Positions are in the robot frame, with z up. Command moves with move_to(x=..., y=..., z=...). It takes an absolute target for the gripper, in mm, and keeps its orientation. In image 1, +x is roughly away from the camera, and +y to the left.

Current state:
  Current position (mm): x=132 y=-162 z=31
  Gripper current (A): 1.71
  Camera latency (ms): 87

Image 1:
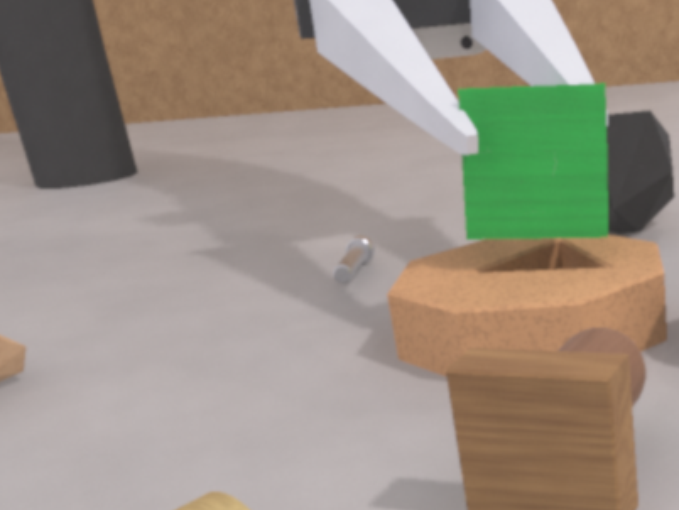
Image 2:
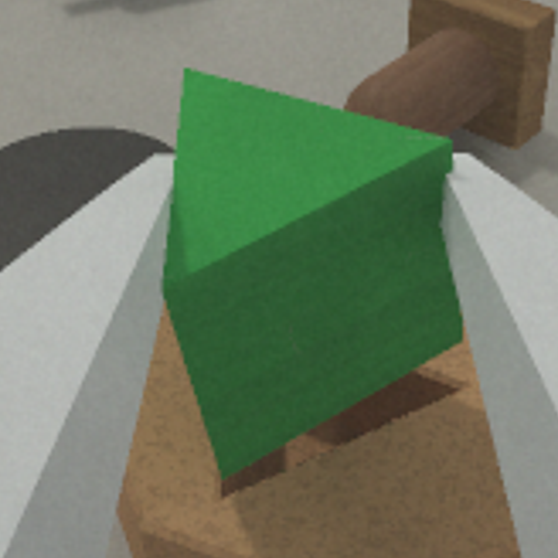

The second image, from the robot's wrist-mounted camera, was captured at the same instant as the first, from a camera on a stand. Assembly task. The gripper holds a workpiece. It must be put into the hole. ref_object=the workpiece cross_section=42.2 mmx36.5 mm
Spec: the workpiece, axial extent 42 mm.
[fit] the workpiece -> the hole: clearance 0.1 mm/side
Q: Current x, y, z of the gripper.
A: x=132 y=-162 z=31

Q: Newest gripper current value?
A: 1.71 A

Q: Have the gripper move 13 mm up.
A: move_to(x=132, y=-162, z=44)
